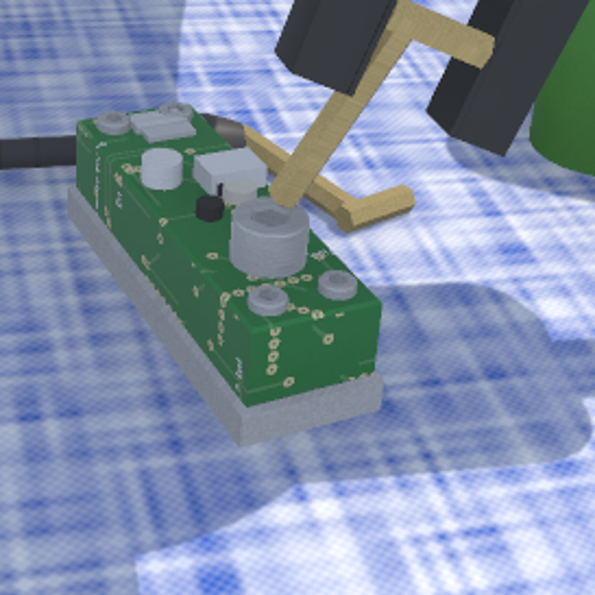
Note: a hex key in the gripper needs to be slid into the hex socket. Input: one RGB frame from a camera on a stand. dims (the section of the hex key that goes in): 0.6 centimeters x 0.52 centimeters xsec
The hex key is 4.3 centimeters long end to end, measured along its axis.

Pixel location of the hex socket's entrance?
(271, 215)
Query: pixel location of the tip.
(282, 196)
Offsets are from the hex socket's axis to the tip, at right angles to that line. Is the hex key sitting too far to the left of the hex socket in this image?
No
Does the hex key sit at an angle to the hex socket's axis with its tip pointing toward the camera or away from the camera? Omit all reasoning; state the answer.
Away
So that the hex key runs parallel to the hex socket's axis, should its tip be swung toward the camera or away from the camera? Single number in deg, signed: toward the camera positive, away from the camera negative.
10
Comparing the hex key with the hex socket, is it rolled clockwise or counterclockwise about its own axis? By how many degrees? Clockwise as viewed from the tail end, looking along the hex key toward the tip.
Can't tell exactly from this view: somewhere between 43° clockwise and 15° clockwise. I'd look again from closer, or from another side.
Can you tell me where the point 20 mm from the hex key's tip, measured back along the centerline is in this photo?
(341, 111)
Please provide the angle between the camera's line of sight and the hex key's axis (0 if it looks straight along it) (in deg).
54°
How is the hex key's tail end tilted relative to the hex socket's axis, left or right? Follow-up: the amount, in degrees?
Right, 24°
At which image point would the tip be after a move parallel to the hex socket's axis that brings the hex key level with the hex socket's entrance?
(281, 209)
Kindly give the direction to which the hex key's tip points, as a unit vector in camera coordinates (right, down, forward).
[-0.49, 0.65, 0.58]
